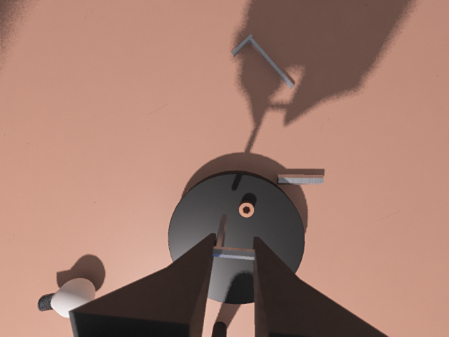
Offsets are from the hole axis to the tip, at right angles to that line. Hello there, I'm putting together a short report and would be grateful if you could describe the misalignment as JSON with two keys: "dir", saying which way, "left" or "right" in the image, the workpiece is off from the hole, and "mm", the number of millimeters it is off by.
{"dir": "left", "mm": 14}

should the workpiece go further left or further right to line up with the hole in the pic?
further right

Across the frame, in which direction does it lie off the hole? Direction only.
left

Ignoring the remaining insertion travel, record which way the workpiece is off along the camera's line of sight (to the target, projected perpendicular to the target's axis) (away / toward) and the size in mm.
Away, 2 mm

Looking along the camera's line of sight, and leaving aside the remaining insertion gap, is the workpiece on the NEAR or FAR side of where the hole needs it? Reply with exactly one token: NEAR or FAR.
FAR
